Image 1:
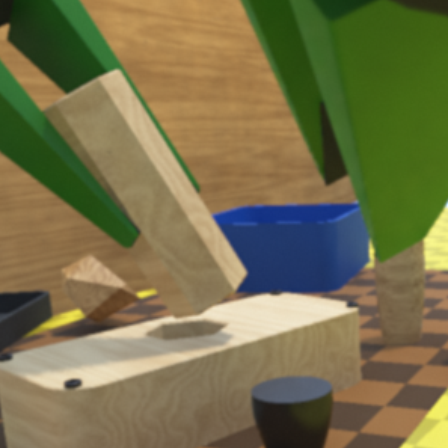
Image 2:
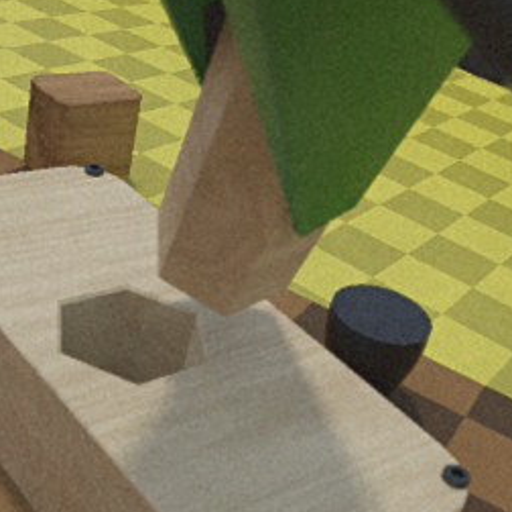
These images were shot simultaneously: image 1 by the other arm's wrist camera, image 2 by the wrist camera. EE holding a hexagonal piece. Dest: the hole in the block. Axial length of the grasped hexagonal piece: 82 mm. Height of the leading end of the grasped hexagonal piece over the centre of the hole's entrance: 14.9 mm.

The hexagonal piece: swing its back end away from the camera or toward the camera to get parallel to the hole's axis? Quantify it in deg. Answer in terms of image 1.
Away, 4°
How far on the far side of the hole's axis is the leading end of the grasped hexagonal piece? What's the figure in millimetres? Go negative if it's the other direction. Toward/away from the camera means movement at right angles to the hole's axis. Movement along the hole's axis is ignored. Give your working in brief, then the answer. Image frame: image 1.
Image 1: lower end at (211,296), hole at (185,328)
Image 2: lower end at (221,252), hole at (132,330)
Let g be the gap along the axis, d the offset away from image 1's camera, and s the offset to the right in image 1
s ≈ 10.6 mm
In image 1 it looks 10.7 mm out along the axis: 0.97 g + 0.23 d = 10.7
In image 2 it looks 15.1 mm across the axis (right is positive): -1.0 d - 0.07 s = 15.1
Solving: g = 14.8 mm, d = -15.8 mm
So: -15.8
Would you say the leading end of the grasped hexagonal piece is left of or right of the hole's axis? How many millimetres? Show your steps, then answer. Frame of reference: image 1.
Lower end at (211,296), hole at (185,328)
Gap along the axis ≈ 14.9 mm
Pushed straight in, it lands at (215,336)
Its miss has a component of 28.7 px right
Scale that way ≈ 2.7 px/mm
Offset = 28.7 / 2.7 = 10.6 mm
So: Right, 10.6 mm
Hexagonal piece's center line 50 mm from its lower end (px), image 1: (133,176)
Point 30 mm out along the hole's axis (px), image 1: (178,251)
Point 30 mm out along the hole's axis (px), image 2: (155,199)
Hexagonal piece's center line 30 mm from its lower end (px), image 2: (263,167)
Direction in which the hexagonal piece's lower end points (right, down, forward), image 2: [-0.28, 0.48, 0.83]
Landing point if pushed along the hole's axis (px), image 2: (207,311)
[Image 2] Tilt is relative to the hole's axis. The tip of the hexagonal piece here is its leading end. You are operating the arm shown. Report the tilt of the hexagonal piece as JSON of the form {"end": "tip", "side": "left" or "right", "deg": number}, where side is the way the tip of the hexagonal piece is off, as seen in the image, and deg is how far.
{"end": "tip", "side": "left", "deg": 6}
